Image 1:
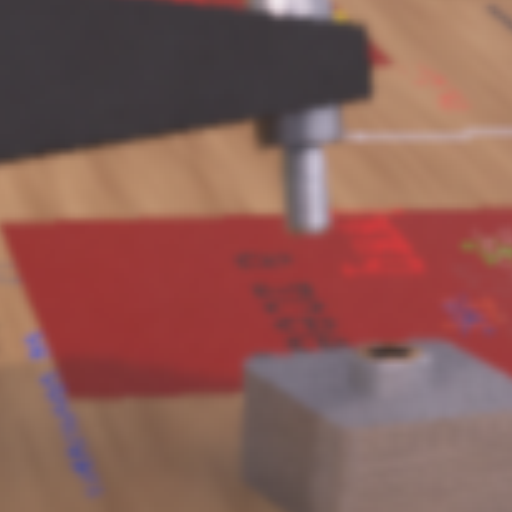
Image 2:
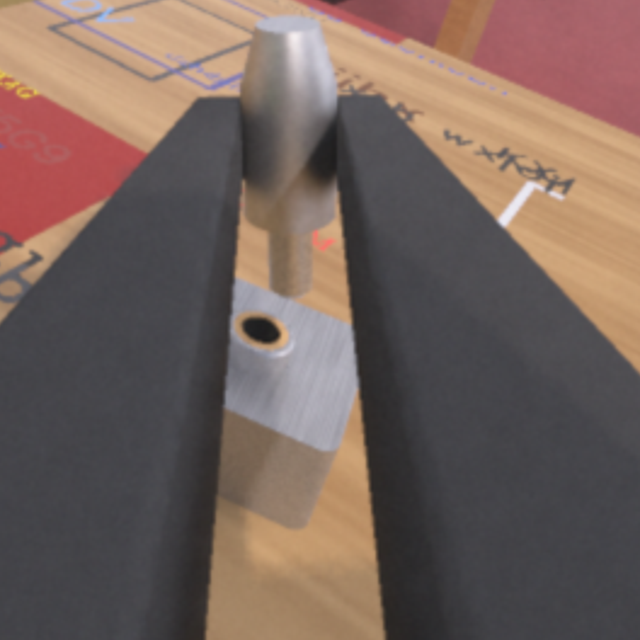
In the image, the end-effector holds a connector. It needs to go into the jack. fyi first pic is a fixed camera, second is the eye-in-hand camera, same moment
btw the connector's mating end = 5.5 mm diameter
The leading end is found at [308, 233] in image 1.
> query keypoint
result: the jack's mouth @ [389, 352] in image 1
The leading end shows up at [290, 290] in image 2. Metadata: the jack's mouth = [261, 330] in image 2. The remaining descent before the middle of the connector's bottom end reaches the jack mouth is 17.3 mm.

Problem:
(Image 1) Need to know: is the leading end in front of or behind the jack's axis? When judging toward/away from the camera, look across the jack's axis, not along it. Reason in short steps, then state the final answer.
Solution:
Image 1: leading end at [308, 233], jack at [389, 352]
Image 2: leading end at [290, 290], jack at [261, 330]
Let g be the gap along the axis, d the offset away from image 1's camera, and s the offset to the right in image 1
s ≈ -10.5 mm
In image 1 it looks 14.6 mm out along the axis: 0.96 g + 0.26 d = 14.6
In image 2 it looks 2.0 mm across the axis (right is positive): -0.87 d + 0.49 s = 2.0
Solving: g = 17.4 mm, d = -8.2 mm
So: In front

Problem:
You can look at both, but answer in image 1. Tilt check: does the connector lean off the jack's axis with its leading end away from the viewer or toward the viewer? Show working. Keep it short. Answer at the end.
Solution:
If it were straight, the connector would be seen about 77° from end-on
It's seen about 92° from end-on
Its back end leans 92 - 77 = 15° away from the viewer, so its leading end points toward the viewer
So: Toward

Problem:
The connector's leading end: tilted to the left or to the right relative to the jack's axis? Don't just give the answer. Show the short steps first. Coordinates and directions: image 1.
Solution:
Leading end at [308, 233]
20 mm back along its center line: [294, 73]
If it were straight, that would be at [312, 75]
The difference has a component of 19.0 px to the left
At about 8.13 px/mm, that's 19.0 / 8.13 = 2.3 mm
Its back end leans asin(2.3 / 20) = 7° that way, so its leading end points to the right
So: Right
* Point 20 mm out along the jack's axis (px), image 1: [394, 198]
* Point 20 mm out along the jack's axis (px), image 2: [298, 217]
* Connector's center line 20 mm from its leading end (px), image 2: [289, 143]
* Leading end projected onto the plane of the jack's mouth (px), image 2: [255, 393]
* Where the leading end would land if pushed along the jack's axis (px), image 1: [304, 369]

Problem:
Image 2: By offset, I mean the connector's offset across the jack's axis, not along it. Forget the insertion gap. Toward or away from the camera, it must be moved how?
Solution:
Away from the camera

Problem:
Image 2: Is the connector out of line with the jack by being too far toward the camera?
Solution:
Yes
